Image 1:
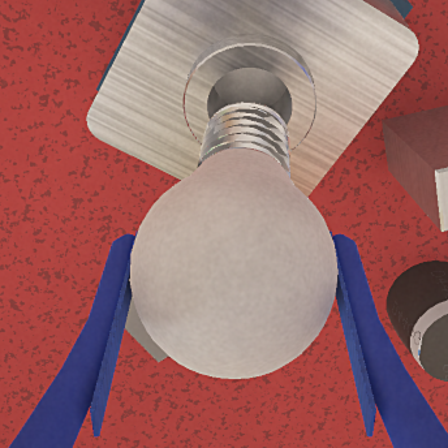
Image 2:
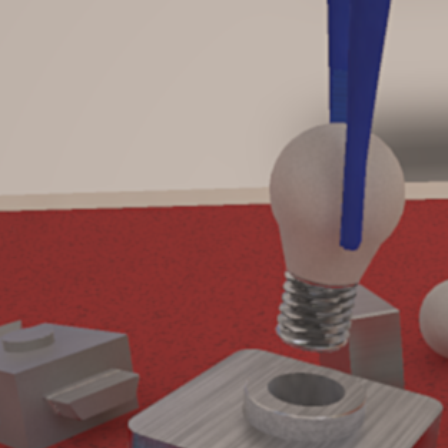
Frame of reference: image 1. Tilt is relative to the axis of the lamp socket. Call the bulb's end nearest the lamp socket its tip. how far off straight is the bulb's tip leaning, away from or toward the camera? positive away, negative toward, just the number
-3.3°
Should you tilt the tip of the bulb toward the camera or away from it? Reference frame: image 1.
away
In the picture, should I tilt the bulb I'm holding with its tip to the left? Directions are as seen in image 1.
Yes
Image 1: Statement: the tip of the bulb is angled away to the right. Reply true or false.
true
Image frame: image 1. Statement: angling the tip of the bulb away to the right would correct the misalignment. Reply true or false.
false
